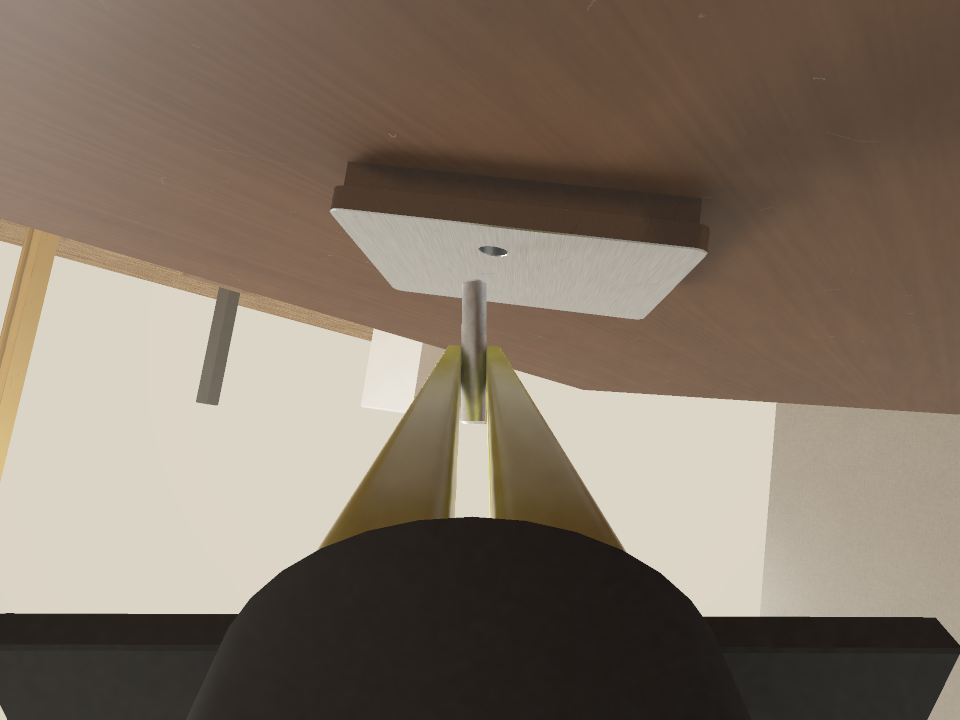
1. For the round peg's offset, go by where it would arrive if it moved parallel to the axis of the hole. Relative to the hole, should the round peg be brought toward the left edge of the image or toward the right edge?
It should be brought toward the right edge.
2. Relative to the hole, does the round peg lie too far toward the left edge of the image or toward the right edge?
It lies too far toward the left edge.
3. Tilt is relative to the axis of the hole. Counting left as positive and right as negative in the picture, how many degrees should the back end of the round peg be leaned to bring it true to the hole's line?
8°
